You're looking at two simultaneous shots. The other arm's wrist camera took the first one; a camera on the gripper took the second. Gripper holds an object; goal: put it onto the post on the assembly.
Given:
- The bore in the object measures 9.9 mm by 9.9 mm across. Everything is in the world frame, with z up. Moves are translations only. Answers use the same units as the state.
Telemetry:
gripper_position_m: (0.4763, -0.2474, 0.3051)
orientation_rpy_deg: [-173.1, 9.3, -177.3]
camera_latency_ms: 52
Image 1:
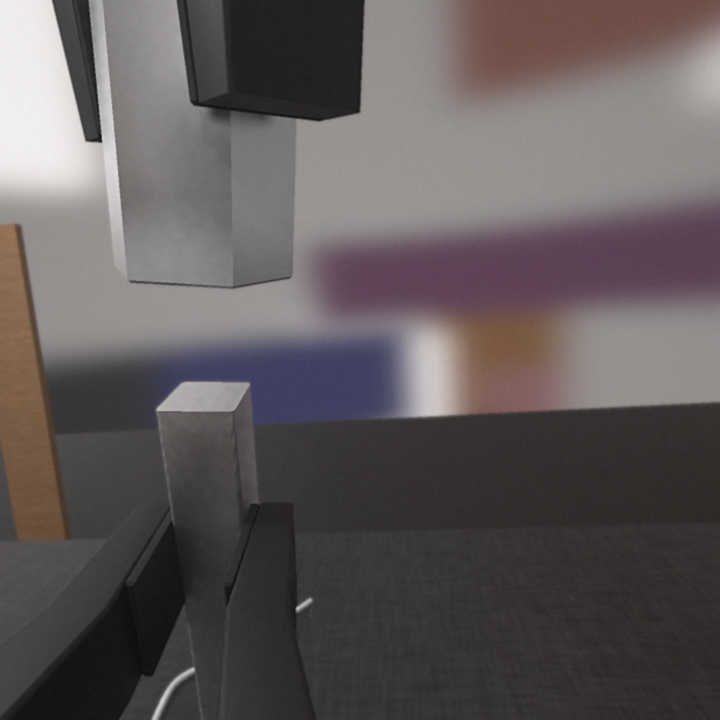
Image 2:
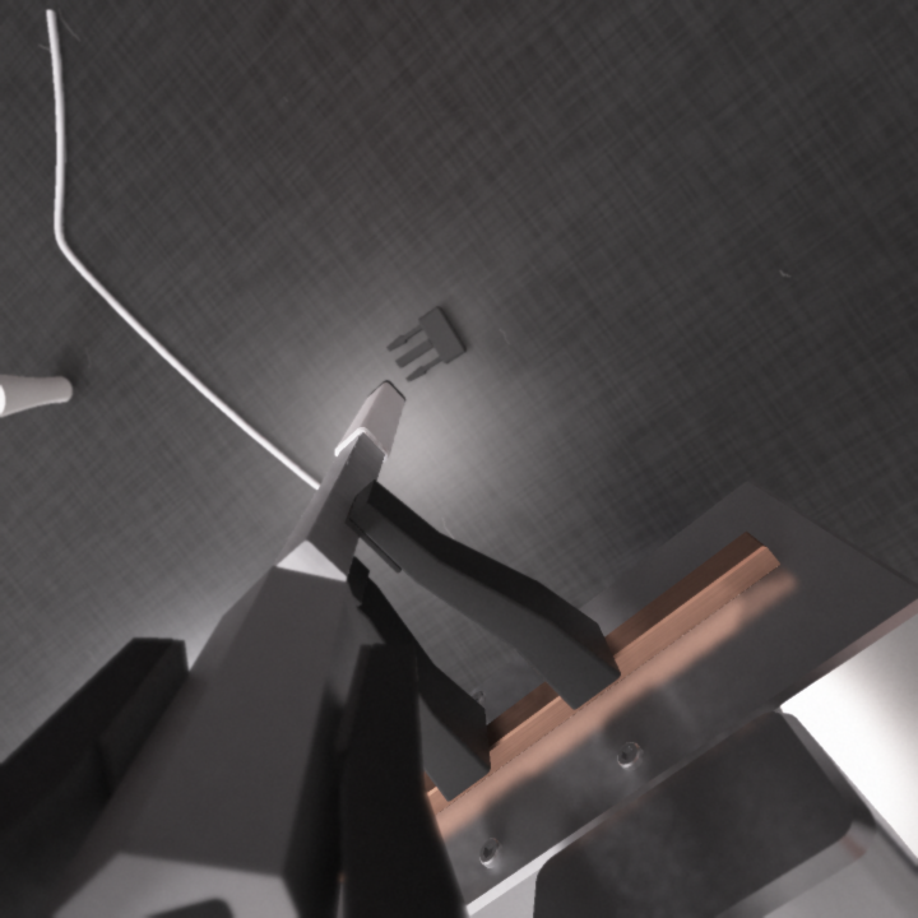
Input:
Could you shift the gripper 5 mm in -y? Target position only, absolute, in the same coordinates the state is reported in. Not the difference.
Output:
(0.4763, -0.2524, 0.3051)
